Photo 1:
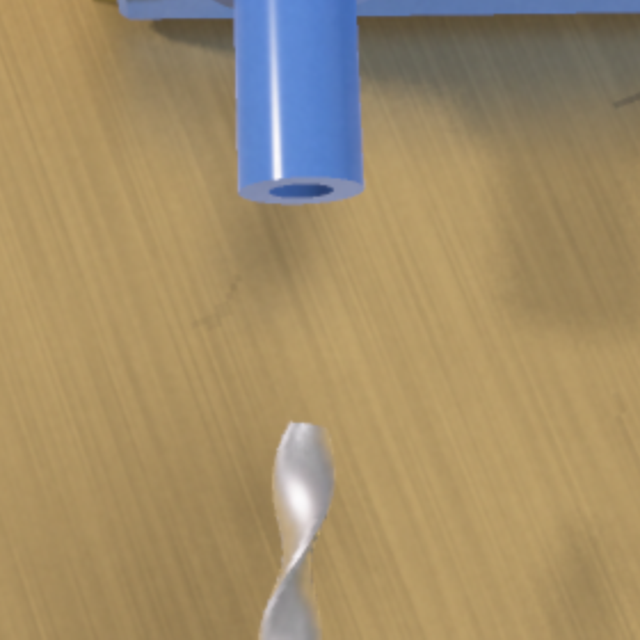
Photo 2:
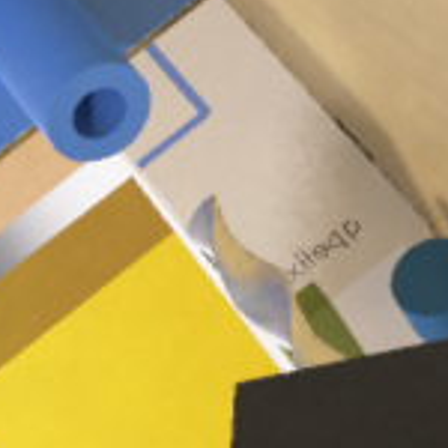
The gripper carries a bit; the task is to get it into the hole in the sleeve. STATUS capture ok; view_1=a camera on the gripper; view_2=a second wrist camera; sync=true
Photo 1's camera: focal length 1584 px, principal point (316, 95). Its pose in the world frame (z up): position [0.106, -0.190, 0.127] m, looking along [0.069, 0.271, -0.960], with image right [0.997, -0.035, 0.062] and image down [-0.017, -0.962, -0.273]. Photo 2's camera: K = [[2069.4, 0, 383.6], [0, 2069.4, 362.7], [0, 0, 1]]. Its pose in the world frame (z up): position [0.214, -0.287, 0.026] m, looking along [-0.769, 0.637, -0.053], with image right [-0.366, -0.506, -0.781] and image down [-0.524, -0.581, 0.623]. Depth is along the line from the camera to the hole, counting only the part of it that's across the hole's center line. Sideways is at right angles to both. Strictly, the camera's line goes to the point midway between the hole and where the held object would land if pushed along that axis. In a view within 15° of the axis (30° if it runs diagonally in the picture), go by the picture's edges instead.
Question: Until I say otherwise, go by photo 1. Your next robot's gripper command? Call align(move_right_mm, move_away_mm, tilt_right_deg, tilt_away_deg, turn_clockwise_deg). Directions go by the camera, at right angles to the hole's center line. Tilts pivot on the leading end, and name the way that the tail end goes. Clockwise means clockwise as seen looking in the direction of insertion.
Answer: align(0.1, -0.8, 7, 1, 0)
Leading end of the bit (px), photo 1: (308, 425)
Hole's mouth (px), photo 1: (301, 191)
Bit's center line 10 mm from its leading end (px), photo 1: (294, 585)
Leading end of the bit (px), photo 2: (201, 218)
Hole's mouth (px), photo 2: (99, 113)
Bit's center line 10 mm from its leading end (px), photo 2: (275, 307)
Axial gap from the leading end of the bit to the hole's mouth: 15.5 mm
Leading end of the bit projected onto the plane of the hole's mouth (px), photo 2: (108, 106)
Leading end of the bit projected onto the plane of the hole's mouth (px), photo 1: (300, 193)
